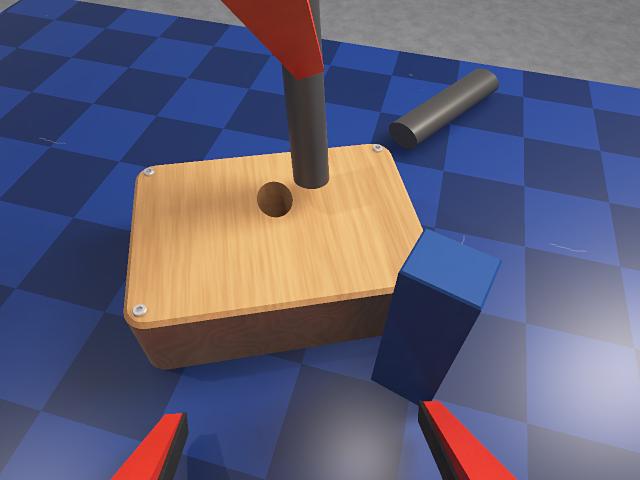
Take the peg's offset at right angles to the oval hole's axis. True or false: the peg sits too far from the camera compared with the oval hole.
True

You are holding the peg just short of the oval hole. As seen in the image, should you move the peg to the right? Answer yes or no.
No

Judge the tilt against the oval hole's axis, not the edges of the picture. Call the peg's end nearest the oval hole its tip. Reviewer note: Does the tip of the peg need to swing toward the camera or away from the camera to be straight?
The tip needs to swing 17° away from the camera.

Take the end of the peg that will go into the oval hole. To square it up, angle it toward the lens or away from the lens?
Away from the lens

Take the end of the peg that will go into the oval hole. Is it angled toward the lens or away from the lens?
Toward the lens

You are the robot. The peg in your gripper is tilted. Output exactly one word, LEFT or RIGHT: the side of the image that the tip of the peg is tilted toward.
RIGHT
